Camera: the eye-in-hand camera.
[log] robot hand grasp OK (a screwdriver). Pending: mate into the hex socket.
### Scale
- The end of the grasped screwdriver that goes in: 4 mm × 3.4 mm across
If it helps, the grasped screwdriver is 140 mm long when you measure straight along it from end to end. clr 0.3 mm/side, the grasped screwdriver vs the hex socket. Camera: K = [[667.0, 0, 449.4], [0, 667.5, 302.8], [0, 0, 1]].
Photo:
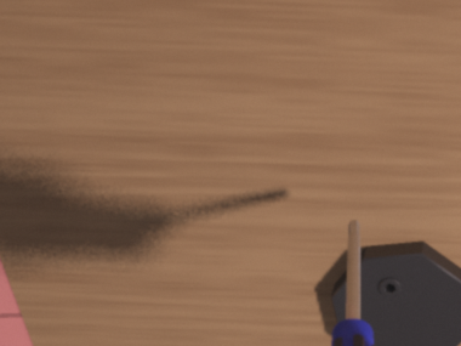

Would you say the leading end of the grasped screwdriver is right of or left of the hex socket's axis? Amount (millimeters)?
18 mm left
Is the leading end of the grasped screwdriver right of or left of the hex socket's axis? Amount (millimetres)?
18 mm left
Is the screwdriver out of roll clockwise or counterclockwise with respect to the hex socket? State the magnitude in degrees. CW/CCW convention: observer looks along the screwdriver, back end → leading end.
Hard to tell from this view: probably between 1° clockwise and 34° counterclockwise. A closer look or another angle would help.
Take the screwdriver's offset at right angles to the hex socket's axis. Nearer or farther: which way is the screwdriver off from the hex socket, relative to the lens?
Nearer
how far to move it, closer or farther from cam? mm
farther, 39 mm
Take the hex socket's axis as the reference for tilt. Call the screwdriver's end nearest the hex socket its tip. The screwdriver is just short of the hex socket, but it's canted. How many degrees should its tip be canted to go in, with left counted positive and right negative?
-7°
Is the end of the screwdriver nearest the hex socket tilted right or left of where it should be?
left
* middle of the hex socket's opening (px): (389, 288)
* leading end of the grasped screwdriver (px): (354, 224)
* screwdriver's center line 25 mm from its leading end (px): (353, 261)
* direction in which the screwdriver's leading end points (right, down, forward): [-0.11, -0.57, 0.82]
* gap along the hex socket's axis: 26 mm
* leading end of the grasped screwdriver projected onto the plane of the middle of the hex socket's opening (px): (362, 193)
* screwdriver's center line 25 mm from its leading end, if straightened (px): (344, 259)
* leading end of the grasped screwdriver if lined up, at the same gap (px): (384, 324)
